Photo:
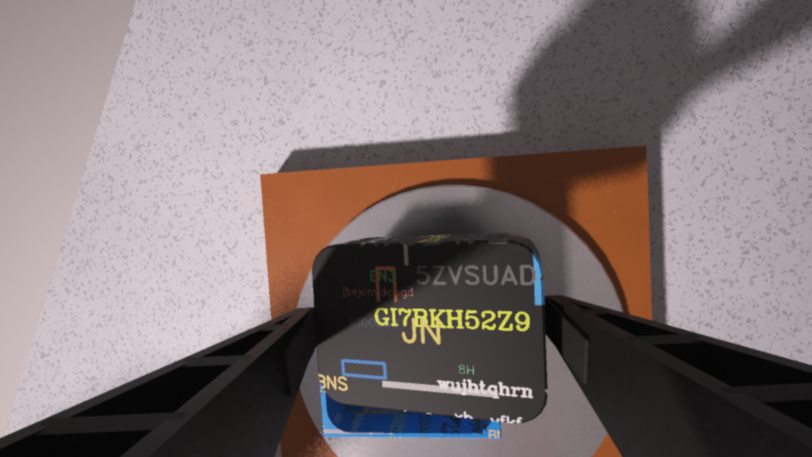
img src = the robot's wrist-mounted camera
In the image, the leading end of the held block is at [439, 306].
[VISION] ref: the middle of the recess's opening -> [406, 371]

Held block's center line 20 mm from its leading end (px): [420, 328]
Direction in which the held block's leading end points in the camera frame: [0.30, -0.06, 0.95]
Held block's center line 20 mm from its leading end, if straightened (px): [436, 327]

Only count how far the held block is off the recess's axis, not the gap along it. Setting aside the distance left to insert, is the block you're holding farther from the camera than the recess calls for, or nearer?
Nearer
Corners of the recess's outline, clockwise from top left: [319, 312], [489, 306], [495, 433], [328, 432]

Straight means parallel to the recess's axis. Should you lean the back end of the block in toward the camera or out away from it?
toward

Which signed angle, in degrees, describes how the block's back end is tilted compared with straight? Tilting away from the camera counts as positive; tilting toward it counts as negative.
+3°

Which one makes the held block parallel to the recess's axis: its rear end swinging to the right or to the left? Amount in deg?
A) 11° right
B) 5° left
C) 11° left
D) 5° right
A
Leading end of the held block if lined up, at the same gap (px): [399, 397]
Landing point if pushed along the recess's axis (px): [440, 292]
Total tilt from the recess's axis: 11°
